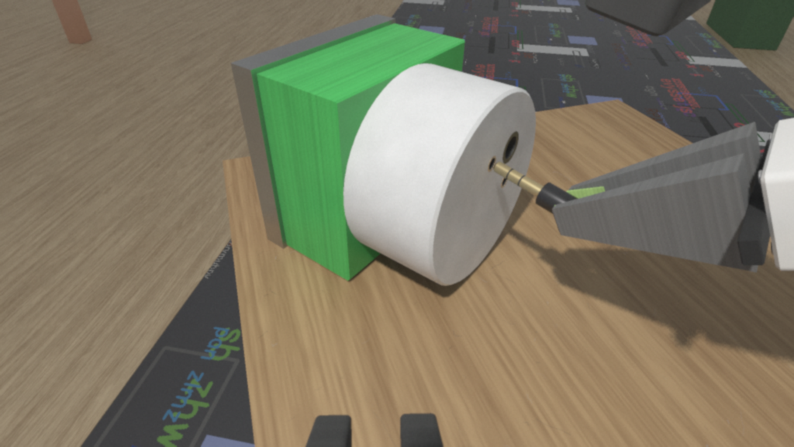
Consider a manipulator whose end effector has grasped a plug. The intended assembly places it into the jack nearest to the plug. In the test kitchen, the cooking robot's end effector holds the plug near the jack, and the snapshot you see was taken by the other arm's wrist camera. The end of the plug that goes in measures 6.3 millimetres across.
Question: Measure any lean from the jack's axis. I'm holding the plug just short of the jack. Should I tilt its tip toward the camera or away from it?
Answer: Toward the camera.
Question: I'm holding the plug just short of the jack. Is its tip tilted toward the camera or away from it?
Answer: Away from the camera.
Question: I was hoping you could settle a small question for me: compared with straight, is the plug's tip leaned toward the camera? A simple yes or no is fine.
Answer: No
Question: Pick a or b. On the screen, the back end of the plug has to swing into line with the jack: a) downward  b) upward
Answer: b
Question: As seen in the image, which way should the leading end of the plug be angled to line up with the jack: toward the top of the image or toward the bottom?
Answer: bottom
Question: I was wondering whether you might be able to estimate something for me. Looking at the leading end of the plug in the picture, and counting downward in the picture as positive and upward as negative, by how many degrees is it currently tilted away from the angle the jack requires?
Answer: -9°
